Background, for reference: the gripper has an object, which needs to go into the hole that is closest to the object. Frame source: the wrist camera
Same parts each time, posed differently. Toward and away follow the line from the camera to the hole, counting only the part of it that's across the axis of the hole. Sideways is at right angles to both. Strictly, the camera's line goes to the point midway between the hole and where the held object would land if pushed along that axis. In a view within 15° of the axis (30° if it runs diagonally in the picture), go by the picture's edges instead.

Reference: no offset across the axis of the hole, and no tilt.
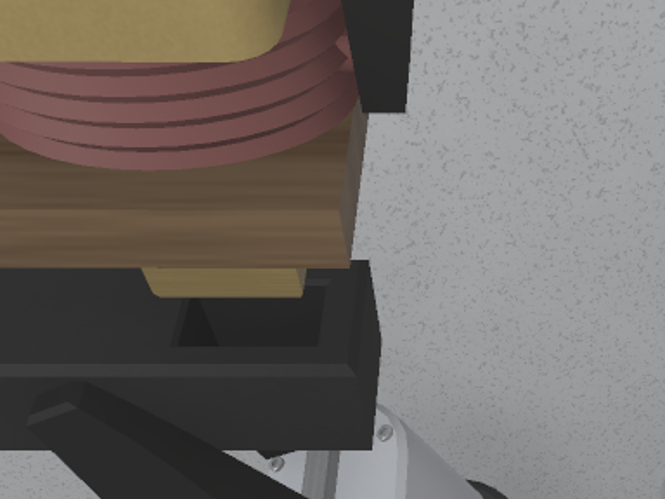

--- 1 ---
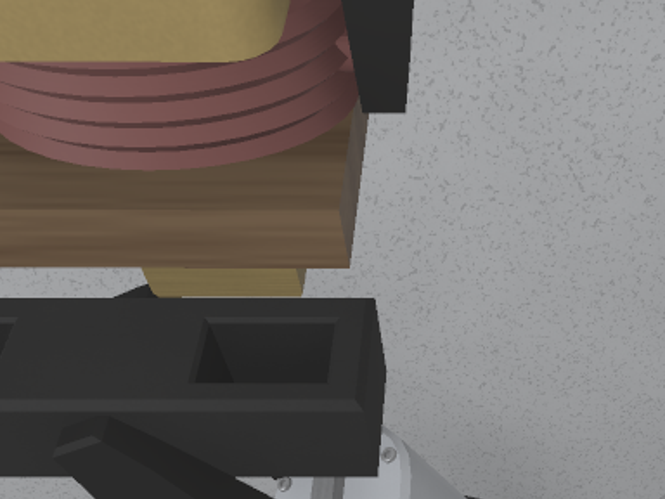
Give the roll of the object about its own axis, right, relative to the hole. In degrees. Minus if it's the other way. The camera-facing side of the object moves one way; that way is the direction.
0.0
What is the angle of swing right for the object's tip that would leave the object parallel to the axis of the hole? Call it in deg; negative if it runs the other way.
0.0
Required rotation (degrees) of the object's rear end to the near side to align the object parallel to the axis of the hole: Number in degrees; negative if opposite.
-0.1
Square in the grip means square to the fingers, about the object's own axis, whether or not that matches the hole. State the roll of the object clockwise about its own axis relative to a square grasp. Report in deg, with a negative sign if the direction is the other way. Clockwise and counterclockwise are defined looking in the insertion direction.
0.0
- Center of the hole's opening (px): [265, 349]

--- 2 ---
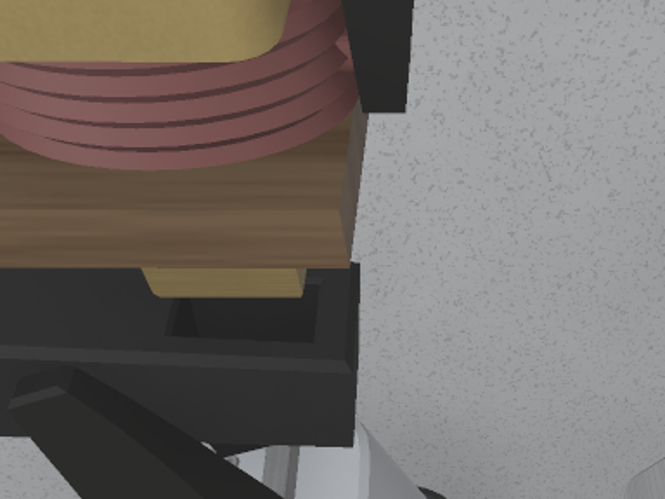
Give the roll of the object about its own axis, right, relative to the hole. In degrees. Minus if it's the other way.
-2.4
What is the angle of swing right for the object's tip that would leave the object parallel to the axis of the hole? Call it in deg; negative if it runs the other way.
-7.3
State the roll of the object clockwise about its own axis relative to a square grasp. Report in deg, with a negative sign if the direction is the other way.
0.0
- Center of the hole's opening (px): [247, 306]

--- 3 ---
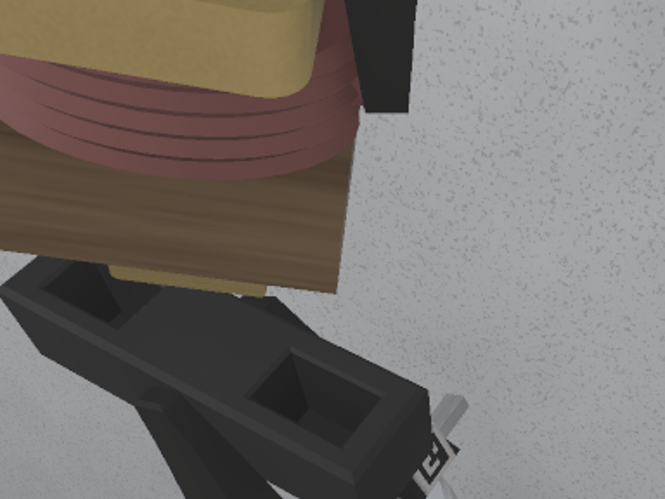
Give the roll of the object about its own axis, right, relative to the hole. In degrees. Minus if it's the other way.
30.4
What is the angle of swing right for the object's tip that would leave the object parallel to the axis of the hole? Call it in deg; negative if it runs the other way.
9.5
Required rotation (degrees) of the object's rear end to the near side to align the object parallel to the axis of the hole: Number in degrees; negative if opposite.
-6.9
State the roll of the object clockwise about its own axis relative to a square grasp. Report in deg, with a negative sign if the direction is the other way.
0.3
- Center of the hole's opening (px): [314, 395]

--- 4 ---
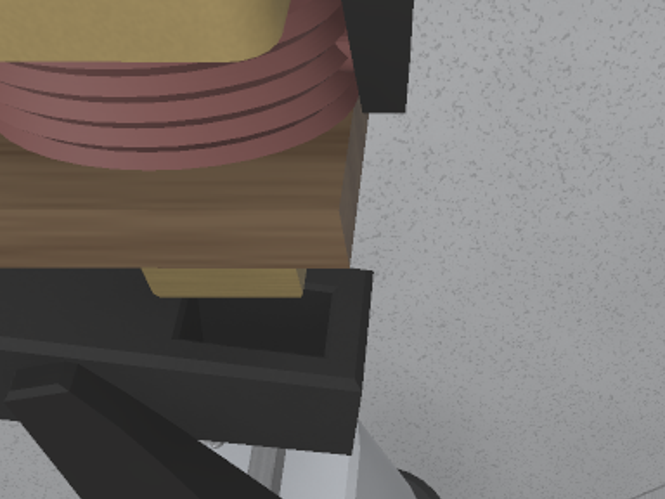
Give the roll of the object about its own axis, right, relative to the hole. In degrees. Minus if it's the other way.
0.0
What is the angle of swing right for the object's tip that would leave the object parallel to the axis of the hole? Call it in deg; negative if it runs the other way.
-11.3
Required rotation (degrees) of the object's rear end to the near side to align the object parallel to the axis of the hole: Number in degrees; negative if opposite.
5.3
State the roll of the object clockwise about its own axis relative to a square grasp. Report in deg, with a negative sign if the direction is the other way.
0.0
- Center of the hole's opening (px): [258, 311]

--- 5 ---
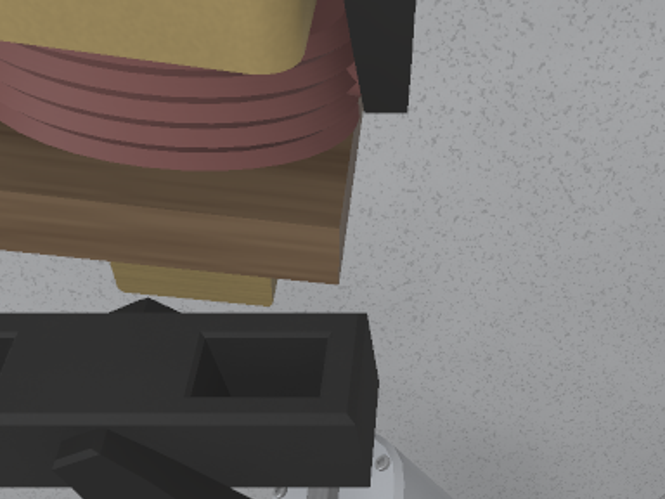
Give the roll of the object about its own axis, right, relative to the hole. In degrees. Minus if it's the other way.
0.0
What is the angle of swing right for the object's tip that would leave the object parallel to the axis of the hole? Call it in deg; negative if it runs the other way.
8.4
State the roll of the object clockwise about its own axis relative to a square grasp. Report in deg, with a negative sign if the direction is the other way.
-0.1
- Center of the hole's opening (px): [259, 363]

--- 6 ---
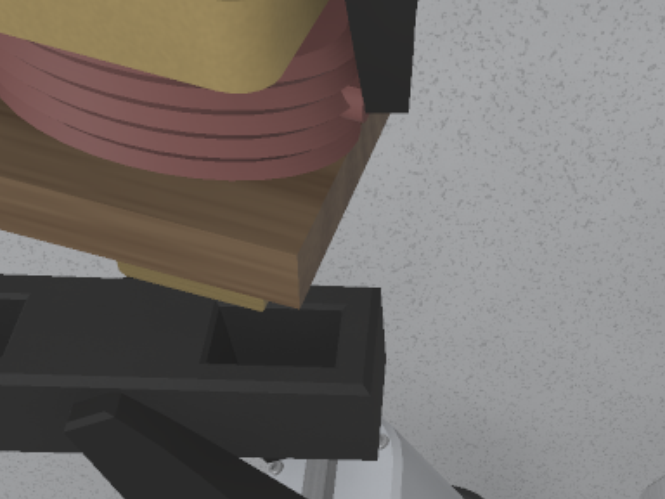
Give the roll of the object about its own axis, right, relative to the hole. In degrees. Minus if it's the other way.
-12.0
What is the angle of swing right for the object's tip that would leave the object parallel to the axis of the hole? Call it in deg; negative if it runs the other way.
5.5
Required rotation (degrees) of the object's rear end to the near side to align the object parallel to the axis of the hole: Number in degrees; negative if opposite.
-2.2
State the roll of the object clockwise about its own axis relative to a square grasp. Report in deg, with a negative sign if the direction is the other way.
12.0
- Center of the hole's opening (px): [275, 333]

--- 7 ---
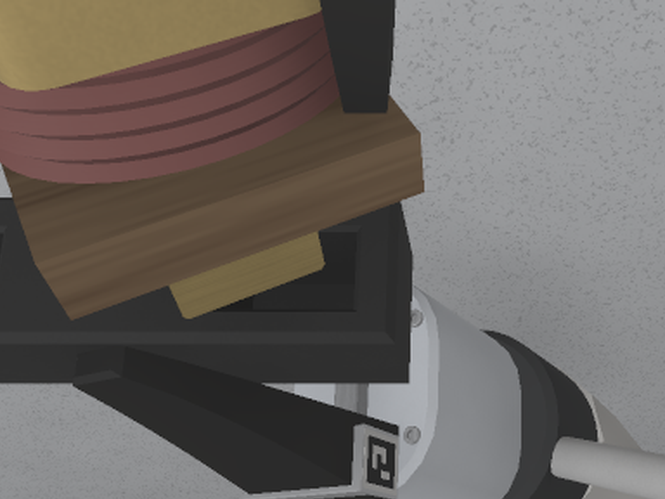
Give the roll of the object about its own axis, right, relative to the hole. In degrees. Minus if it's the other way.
29.3
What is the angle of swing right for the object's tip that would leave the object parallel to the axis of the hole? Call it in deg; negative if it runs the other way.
0.8
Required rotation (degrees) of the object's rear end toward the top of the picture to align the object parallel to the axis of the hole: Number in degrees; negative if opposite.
-19.6
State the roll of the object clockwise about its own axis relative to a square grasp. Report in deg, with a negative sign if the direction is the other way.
-28.9
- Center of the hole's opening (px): [283, 268]
